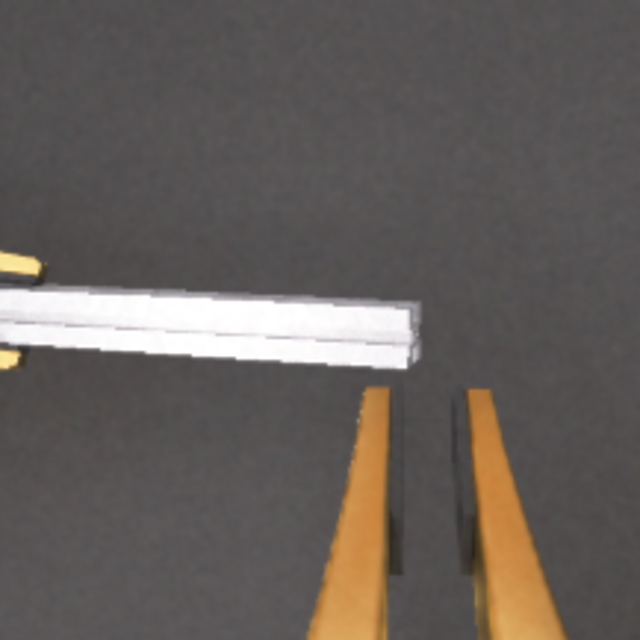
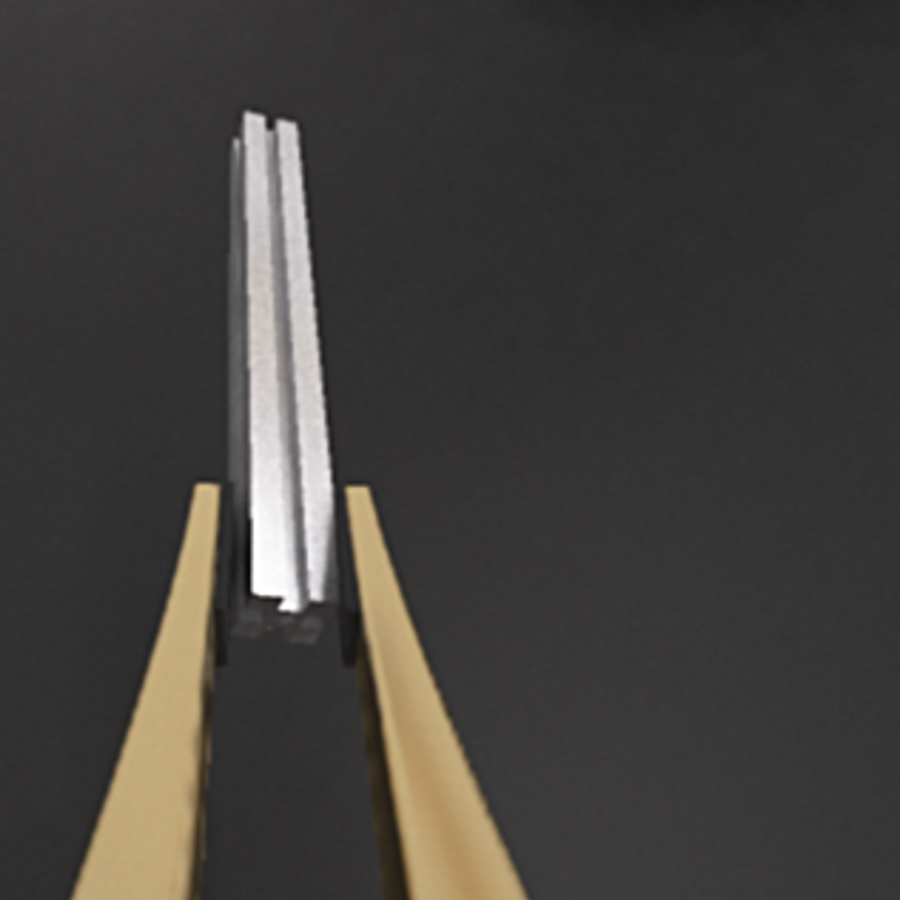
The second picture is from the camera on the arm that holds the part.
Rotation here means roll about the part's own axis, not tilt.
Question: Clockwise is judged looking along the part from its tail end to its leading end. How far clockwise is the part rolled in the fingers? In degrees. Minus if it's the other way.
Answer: 16.1
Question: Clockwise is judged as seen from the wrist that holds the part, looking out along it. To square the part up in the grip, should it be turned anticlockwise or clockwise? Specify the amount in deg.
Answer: anticlockwise, 16.1°
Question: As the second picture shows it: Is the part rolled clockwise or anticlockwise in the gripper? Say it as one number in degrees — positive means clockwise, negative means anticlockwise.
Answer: 16.1
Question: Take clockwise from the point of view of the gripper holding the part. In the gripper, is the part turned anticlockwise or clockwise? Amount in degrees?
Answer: clockwise, 16.1°
